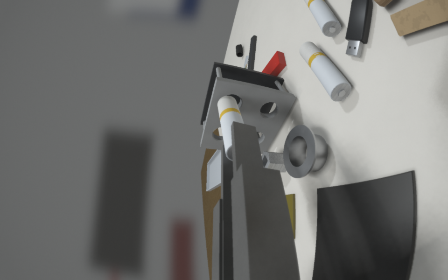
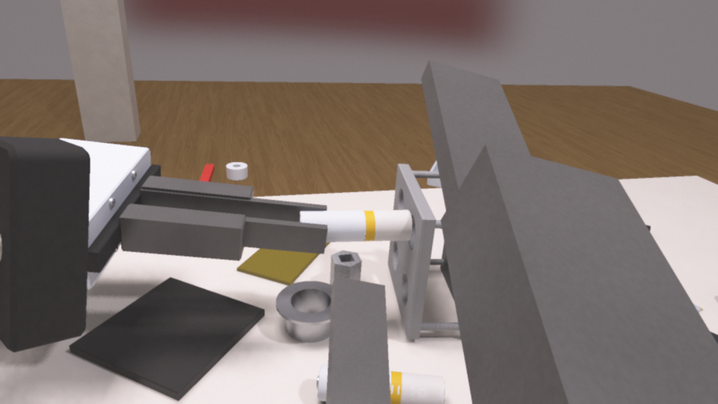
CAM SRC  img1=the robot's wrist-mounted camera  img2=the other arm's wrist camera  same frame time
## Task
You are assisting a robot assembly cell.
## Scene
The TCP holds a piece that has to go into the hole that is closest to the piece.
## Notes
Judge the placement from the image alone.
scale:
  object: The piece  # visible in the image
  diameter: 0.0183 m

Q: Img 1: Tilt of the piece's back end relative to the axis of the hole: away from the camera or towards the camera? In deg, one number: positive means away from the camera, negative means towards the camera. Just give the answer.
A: -3
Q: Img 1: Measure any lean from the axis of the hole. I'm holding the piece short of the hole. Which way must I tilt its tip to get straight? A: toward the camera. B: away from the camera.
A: A
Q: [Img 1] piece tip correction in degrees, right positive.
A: 2
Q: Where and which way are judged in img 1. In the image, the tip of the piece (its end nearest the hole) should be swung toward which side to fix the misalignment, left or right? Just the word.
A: right
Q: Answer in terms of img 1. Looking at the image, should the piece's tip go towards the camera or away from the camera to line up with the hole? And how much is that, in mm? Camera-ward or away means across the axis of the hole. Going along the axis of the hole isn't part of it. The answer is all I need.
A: 2.3 mm away
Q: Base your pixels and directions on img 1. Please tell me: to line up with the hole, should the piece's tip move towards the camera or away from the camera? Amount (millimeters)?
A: 2.3 mm away
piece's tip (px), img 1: [227, 104]
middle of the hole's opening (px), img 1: [231, 103]
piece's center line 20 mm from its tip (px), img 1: [230, 115]
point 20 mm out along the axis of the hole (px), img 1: [234, 116]
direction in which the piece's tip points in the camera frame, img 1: [-0.11, -0.65, 0.75]
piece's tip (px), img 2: [408, 225]
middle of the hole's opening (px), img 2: [411, 232]
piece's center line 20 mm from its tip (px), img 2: [376, 225]
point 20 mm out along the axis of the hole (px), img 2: [378, 232]
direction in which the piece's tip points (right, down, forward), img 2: [0.99, -0.01, 0.16]
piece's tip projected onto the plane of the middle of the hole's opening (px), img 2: [412, 225]
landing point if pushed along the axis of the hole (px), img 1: [226, 102]
